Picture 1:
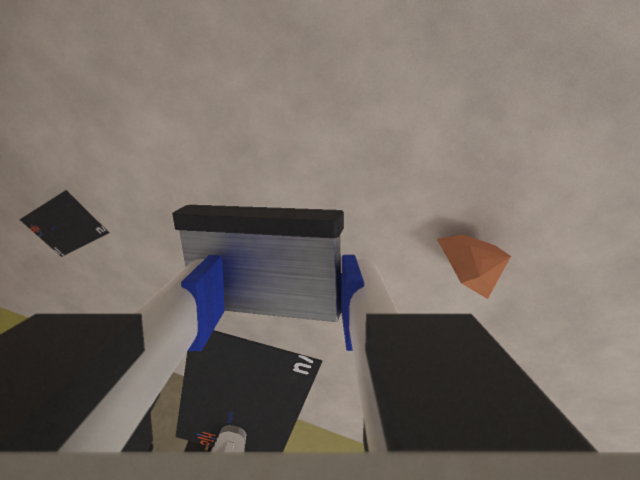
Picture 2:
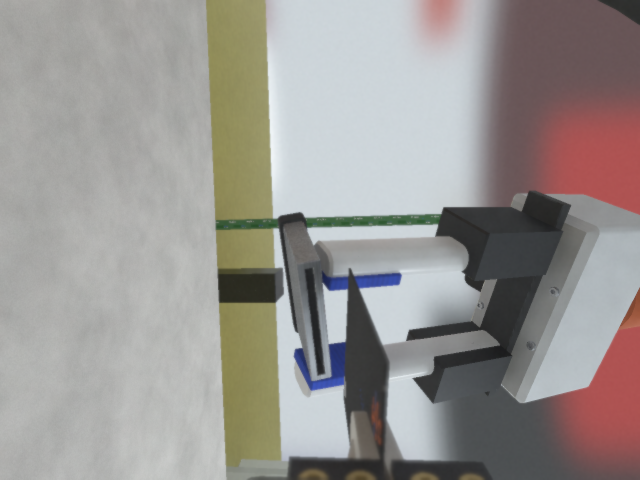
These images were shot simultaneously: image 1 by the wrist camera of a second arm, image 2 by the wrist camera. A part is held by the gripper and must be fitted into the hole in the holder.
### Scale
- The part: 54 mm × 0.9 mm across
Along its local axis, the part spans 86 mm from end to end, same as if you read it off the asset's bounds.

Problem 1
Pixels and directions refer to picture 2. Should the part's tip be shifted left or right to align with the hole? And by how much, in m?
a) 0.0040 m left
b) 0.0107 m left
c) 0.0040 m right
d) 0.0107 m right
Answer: b

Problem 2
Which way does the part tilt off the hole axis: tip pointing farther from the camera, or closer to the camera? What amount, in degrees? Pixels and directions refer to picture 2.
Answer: farther, 22°

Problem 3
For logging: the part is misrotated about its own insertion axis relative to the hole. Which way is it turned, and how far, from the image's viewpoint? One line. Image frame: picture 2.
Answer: clockwise 9 degrees

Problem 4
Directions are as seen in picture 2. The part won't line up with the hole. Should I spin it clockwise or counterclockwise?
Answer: Spin it 9° counterclockwise.

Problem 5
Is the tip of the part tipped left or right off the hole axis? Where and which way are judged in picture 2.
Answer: right

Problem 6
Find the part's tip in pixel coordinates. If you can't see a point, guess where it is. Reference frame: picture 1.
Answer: (257, 342)

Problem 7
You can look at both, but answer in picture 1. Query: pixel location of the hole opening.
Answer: (265, 309)

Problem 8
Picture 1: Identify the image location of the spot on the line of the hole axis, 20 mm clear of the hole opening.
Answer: (269, 349)

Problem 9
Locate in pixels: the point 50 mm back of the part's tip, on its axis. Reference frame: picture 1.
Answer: (238, 411)

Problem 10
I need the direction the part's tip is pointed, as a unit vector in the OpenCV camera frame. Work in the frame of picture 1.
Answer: [0.26, -0.78, -0.57]

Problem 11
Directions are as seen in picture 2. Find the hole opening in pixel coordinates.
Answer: (315, 325)

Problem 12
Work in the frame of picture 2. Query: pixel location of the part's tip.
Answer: (347, 334)

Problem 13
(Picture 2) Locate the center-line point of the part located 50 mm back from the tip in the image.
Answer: (360, 398)

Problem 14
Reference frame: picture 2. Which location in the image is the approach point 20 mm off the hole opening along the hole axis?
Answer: (327, 359)

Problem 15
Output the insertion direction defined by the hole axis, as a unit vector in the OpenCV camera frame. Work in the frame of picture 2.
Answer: [-0.21, -0.45, 0.87]

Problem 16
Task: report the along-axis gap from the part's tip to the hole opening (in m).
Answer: 0.0089 m

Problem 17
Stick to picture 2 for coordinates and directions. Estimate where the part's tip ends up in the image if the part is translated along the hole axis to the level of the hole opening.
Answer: (341, 320)

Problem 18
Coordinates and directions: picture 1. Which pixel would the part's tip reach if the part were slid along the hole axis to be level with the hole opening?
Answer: (255, 323)

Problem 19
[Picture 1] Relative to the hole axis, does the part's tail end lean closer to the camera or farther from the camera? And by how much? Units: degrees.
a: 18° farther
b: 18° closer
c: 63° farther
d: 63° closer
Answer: a

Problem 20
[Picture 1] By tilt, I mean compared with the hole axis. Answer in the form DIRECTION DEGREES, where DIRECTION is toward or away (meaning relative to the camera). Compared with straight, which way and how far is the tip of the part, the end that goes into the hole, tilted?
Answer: toward 18
